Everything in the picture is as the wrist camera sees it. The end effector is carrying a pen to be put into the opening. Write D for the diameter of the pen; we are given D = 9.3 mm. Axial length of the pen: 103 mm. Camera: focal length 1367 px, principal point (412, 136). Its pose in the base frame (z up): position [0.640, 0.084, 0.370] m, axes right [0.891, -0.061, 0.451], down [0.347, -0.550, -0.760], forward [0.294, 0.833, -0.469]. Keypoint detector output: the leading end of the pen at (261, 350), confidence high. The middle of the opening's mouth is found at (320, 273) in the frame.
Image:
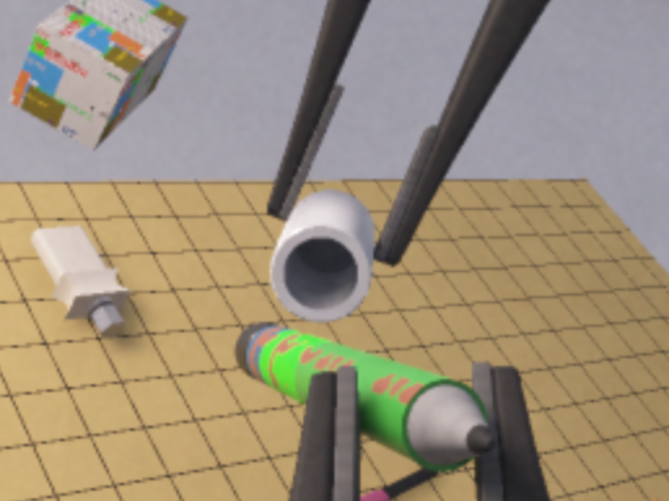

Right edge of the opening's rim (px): (358, 273)
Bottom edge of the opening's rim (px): (321, 310)
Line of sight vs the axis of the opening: 14 degrees
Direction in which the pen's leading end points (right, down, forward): [-0.31, 0.06, 0.95]
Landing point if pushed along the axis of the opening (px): (278, 303)
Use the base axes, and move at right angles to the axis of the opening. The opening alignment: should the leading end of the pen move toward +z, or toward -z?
+z
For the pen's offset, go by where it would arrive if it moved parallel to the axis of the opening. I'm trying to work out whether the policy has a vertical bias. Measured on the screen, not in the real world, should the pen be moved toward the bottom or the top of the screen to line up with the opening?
Top
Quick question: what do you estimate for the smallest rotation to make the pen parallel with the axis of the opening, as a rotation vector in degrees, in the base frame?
[17, -8, -9]
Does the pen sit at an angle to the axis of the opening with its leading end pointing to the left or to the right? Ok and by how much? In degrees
Left, 18 degrees
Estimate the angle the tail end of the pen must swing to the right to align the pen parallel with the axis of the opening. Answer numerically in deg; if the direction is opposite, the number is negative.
-18
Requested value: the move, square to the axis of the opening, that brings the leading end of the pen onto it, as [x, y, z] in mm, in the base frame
[5.0, 2.0, 8.1]
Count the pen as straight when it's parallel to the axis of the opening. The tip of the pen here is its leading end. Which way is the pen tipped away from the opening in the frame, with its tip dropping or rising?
dropping
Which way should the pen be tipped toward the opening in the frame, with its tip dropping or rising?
rising
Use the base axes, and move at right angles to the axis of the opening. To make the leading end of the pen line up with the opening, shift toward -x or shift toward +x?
+x
